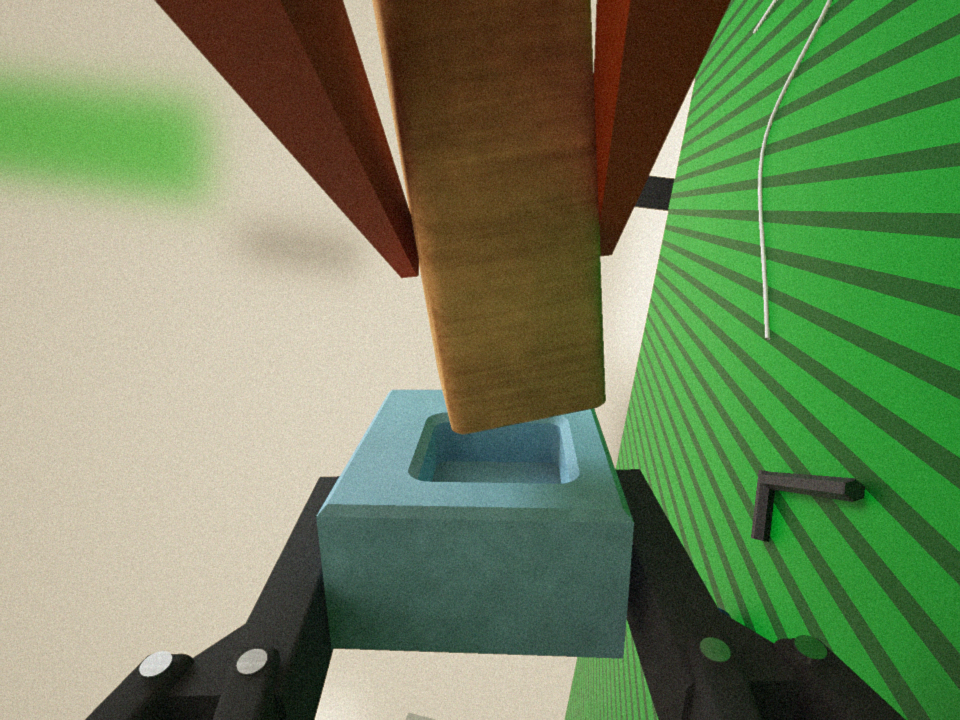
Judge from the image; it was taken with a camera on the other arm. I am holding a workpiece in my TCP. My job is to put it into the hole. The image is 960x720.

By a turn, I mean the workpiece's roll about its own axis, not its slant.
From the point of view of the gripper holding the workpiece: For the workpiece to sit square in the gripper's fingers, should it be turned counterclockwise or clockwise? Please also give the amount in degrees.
Clockwise, 12.5°

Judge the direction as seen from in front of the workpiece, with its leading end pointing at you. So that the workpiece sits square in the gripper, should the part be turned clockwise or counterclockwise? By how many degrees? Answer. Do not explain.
Counterclockwise, 12.5°
